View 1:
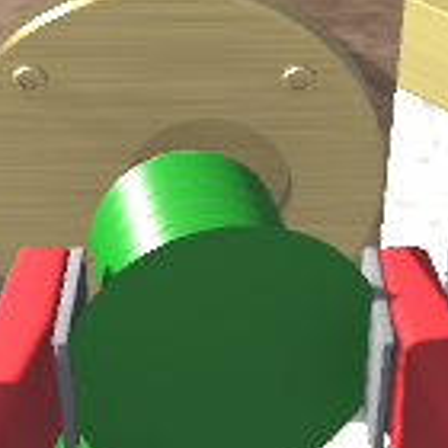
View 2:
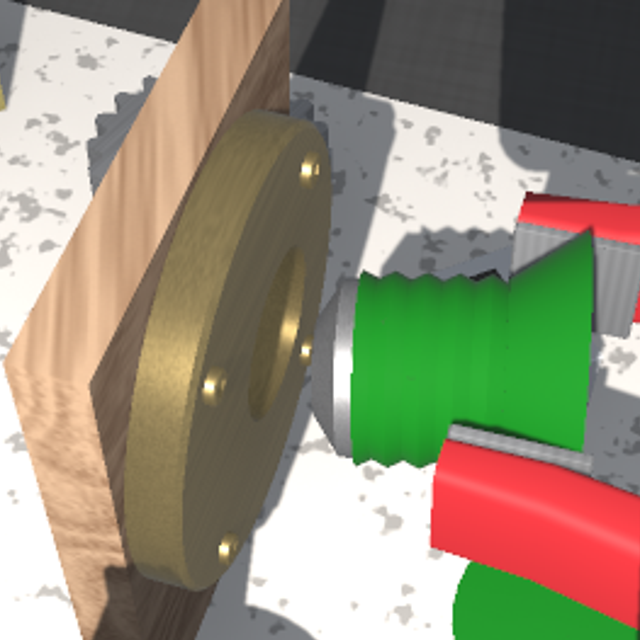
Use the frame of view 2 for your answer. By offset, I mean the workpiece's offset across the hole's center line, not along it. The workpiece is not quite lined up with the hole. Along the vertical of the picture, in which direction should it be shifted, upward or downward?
Upward

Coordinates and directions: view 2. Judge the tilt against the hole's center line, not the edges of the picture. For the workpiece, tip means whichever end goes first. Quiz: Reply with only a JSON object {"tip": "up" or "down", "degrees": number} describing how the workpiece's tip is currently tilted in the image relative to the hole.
{"tip": "down", "degrees": 12}

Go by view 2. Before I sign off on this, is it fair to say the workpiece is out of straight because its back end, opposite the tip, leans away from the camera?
Yes

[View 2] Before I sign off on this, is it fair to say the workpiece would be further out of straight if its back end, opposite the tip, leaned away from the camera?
Yes

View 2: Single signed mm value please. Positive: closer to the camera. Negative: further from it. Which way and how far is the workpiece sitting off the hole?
4

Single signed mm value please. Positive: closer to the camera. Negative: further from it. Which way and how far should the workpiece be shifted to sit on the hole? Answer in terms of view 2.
-4

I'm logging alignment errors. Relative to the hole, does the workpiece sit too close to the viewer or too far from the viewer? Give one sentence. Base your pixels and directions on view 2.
It sits too close to the viewer.
